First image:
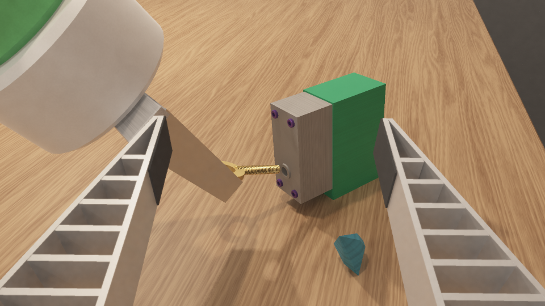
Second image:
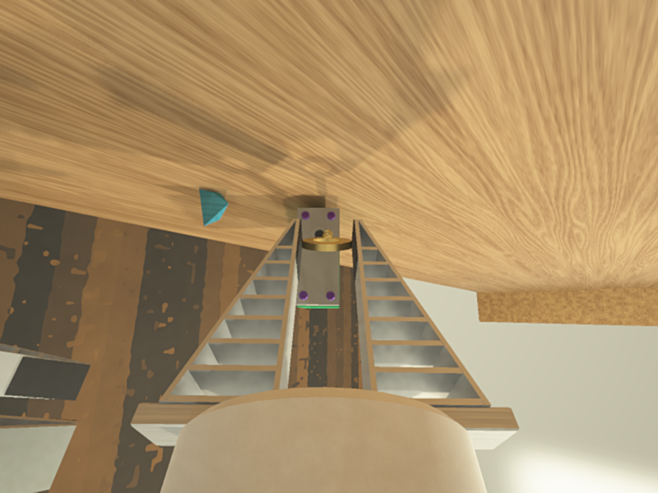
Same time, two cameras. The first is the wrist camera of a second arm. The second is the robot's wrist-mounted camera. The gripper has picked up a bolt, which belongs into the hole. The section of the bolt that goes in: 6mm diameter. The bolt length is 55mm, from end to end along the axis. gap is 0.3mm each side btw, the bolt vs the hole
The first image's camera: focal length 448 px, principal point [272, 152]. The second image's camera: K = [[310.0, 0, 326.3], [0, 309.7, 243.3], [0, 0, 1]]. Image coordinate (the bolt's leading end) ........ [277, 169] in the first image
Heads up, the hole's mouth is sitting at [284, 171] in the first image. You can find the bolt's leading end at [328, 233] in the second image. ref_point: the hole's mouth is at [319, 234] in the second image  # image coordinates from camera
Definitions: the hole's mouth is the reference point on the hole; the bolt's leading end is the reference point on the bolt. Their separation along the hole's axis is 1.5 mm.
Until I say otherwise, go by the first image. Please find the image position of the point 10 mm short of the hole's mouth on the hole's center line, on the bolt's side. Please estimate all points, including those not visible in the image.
[271, 177]
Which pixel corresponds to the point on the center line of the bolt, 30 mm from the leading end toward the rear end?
[240, 170]
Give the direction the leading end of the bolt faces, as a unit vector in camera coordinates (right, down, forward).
[0.78, 0.00, 0.62]
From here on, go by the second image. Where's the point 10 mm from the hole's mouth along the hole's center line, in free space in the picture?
[319, 230]
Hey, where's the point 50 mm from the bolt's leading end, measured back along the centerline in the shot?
[326, 246]
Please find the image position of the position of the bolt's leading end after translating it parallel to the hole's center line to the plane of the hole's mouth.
[328, 234]
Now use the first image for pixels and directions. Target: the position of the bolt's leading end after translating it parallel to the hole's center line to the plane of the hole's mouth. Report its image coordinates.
[279, 168]
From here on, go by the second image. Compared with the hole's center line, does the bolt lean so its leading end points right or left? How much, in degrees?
right, 1 deg
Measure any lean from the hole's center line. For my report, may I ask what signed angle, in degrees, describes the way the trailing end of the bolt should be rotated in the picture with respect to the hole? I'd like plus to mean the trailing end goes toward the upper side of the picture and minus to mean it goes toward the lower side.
+21°
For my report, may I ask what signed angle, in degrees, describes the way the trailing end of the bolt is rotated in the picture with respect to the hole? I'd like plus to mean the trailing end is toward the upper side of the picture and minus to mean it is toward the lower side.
-21°
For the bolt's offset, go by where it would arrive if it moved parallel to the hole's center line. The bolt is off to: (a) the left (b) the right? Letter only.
b
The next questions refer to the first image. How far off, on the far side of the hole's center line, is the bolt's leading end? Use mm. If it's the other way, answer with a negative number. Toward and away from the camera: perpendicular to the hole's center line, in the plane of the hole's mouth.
4.3
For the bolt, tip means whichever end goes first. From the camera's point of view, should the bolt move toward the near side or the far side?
Toward the near side.
